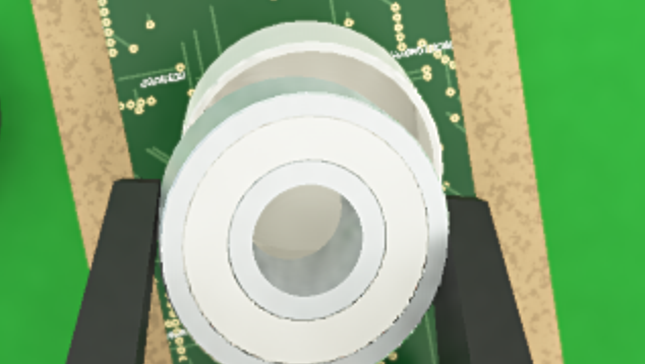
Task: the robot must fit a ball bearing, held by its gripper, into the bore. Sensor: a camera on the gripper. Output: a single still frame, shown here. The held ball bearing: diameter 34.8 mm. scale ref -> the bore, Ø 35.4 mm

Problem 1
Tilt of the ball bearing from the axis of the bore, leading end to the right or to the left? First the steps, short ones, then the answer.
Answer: Leading end at (292, 208)
10 mm back along its center line: (304, 232)
If it were straight, that would be at (296, 243)
The difference has a component of 9.6 px to the right
At about 8.31 px/mm, that's 9.6 / 8.31 = 1.2 mm
Its rear end leans asin(1.2 / 10) = 7° that way, so its leading end points to the left
Answer: left
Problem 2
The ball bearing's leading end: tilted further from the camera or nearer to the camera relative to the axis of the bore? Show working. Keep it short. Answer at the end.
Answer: If it were straight, the ball bearing would be seen about 24° from end-on
It's seen about 18° from end-on
Its rear end leans 24 - 18 = 6° nearer to the camera, so its leading end points further from the camera
Answer: further
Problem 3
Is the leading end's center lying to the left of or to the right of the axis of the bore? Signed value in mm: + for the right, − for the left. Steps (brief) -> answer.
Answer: Leading end at (292, 208), bore at (310, 173)
Gap along the axis ≈ 9.6 mm
Pushed straight in, it lands at (288, 180)
Its miss has a component of 22.9 px to the left
Scale that way ≈ 7.08 px/mm
Offset = 22.9 / 7.08 = 3.2 mm
Answer: -3.2
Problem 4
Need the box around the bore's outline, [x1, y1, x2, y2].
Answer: [185, 51, 434, 290]
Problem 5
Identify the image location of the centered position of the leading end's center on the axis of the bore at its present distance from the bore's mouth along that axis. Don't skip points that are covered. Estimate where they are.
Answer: (315, 200)
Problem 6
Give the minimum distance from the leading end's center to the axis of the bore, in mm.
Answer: 3.3
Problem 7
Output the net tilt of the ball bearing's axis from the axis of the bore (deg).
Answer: 9
